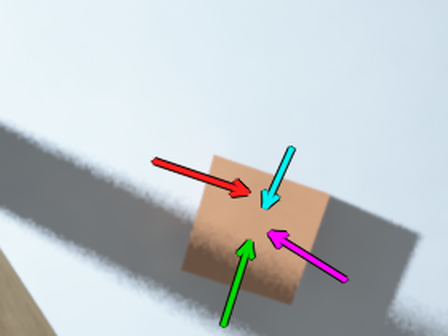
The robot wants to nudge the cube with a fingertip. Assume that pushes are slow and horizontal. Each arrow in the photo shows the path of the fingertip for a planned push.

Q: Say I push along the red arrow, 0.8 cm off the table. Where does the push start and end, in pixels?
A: From (154, 161) to (246, 192)

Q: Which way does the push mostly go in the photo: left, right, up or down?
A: right

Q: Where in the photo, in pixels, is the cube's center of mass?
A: (256, 226)

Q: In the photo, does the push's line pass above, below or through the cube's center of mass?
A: Above it

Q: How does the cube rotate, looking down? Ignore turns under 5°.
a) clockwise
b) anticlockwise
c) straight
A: a
